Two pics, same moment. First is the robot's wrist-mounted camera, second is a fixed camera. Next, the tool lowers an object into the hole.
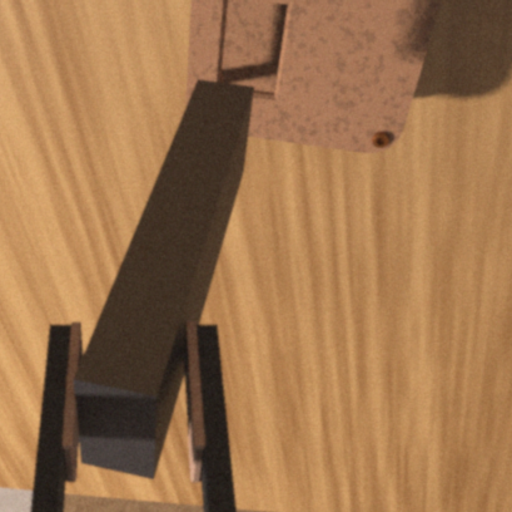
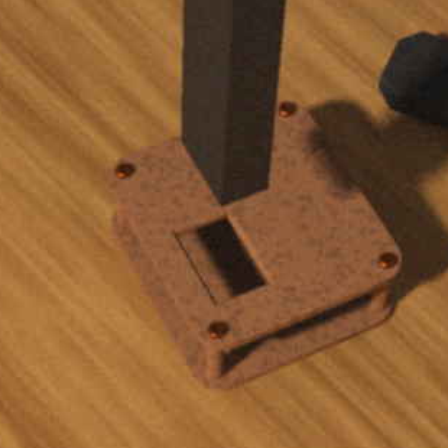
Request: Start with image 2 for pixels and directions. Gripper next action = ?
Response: It's lined up and straight, so push it straight in.
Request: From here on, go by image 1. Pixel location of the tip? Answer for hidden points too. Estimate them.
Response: (221, 127)
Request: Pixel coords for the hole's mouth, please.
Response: (251, 50)
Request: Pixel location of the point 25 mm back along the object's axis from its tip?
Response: (201, 185)
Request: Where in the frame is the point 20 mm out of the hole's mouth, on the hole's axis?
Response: (239, 85)
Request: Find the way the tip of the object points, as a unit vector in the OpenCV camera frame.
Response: [0.26, -0.73, 0.63]
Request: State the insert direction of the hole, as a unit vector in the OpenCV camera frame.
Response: [0.25, -0.73, 0.64]
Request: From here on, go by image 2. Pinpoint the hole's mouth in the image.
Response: (222, 255)
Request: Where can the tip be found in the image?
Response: (224, 164)
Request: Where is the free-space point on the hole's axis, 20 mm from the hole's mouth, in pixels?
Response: (224, 214)
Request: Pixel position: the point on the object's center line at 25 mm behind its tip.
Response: (227, 103)
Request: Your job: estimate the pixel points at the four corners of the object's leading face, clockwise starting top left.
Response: (180, 141), (227, 123), (268, 188), (221, 207)
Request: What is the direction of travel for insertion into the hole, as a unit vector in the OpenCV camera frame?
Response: [-0.03, 0.52, 0.85]
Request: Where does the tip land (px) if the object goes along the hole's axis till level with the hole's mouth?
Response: (219, 256)
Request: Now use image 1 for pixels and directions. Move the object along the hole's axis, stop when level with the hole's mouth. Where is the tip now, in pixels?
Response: (248, 48)
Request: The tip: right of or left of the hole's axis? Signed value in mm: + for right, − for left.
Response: -0.9
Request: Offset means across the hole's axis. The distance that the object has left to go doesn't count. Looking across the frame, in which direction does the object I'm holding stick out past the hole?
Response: To the left.
